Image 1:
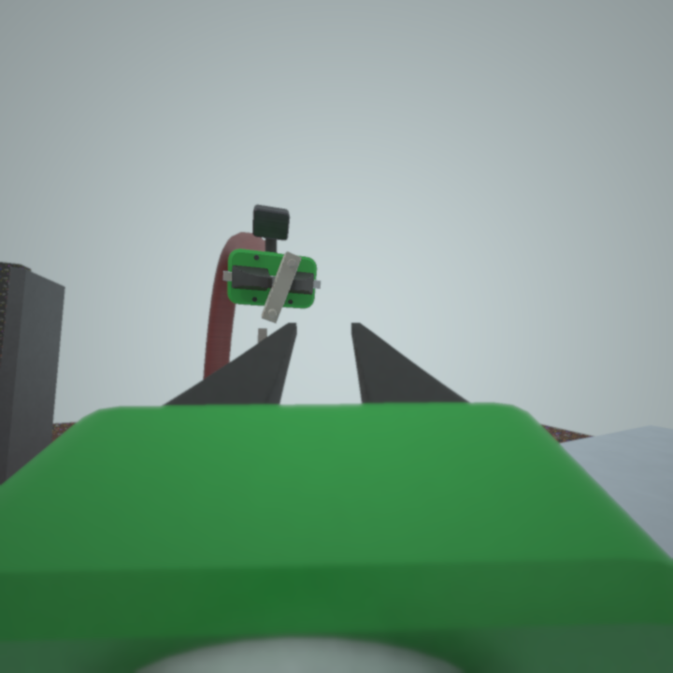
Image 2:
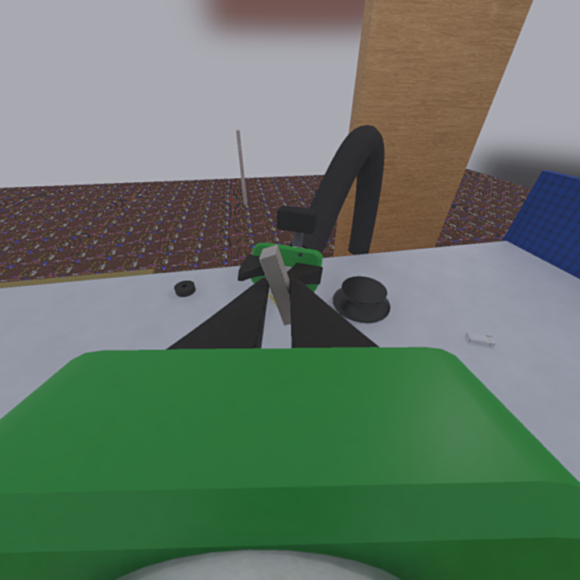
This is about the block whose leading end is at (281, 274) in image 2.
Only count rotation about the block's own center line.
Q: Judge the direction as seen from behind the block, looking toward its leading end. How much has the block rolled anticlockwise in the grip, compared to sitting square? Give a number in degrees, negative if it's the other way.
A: 17
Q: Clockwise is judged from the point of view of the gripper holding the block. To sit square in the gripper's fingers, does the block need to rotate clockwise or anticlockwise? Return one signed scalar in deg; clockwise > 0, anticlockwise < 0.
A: 17
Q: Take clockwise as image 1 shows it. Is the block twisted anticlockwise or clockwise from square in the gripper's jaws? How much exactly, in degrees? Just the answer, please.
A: clockwise, 17°
